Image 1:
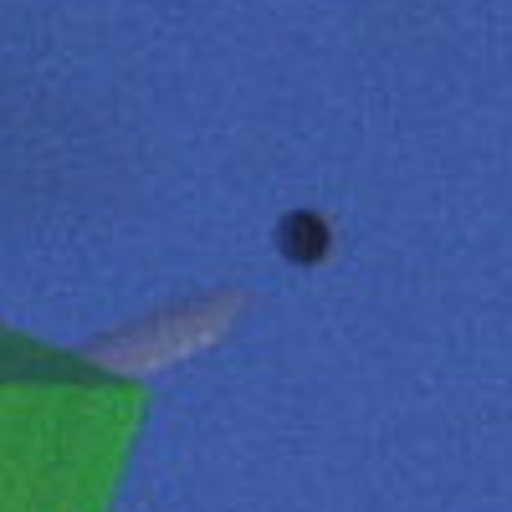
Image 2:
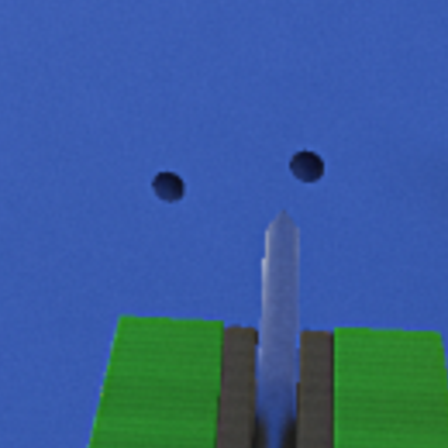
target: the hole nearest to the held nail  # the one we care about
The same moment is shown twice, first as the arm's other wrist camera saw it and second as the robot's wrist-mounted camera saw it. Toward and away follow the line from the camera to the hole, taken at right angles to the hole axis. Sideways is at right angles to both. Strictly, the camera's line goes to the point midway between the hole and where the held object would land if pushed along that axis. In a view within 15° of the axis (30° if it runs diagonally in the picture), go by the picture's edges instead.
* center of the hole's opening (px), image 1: (301, 237)
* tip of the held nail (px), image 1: (243, 296)
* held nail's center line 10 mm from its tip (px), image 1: (127, 349)
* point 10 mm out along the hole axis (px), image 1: (244, 296)
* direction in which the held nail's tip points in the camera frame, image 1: [0.54, -0.29, 0.79]
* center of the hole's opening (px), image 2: (307, 166)
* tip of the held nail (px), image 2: (283, 211)
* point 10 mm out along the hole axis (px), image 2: (275, 221)
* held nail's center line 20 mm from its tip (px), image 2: (278, 348)
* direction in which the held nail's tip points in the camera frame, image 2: [0.09, -0.36, 0.93]
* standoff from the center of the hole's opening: 9 mm
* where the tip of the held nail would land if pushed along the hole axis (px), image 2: (311, 163)
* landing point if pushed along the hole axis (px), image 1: (294, 243)
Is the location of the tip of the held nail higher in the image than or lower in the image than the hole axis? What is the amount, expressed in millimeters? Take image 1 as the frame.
0 mm
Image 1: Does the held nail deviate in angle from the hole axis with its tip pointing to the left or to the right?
right
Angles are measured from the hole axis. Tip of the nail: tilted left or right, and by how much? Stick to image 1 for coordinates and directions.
Right by 13.8°
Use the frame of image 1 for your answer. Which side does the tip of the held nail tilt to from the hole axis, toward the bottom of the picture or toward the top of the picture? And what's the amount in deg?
1.7° down
